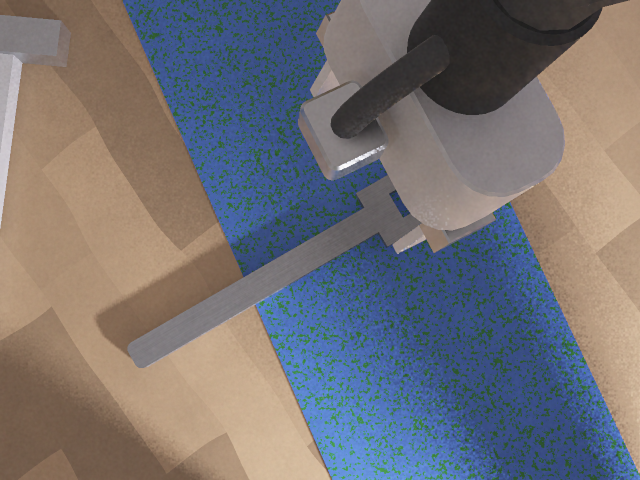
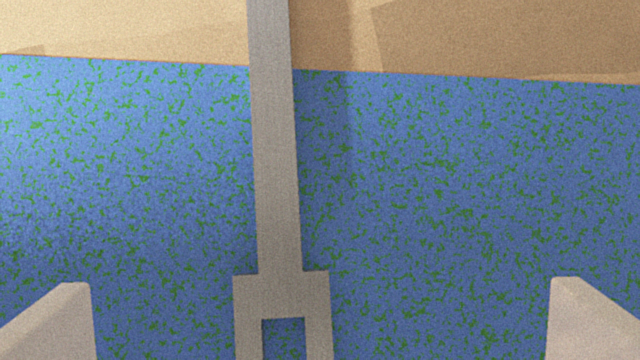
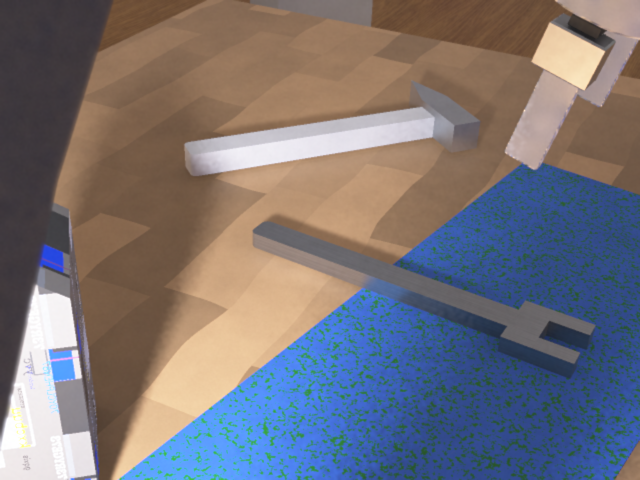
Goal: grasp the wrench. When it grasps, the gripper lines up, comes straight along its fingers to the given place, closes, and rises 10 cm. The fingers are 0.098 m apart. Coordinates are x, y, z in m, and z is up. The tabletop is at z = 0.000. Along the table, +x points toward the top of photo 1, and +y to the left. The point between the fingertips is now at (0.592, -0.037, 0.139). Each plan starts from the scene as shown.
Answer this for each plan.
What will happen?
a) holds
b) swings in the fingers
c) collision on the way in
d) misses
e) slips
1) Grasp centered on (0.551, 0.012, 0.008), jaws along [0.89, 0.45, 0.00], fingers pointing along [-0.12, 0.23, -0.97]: a
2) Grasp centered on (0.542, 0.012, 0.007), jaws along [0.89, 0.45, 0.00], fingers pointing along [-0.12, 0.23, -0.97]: a
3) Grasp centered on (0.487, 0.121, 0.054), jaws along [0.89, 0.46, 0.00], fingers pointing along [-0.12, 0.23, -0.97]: d
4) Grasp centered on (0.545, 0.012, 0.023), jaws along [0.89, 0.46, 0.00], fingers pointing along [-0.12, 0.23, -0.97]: d
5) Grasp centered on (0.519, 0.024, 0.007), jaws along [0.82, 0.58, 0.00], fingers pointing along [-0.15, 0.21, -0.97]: a
